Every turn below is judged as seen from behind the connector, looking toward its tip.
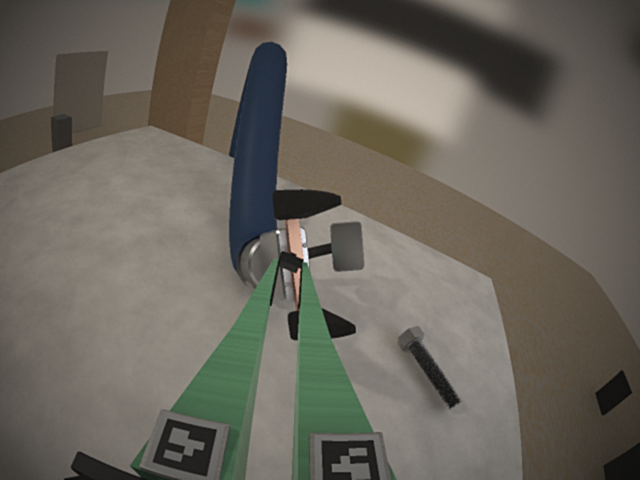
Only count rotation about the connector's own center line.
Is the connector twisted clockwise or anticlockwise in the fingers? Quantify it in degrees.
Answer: 16° clockwise
